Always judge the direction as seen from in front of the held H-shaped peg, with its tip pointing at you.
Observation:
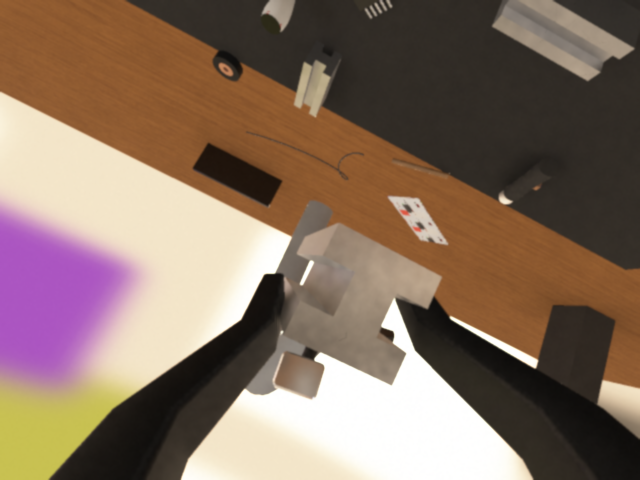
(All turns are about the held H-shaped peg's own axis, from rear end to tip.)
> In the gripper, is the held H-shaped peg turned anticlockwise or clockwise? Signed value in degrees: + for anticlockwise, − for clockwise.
27

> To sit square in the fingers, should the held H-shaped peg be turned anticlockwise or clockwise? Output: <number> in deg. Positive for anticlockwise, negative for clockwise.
-27
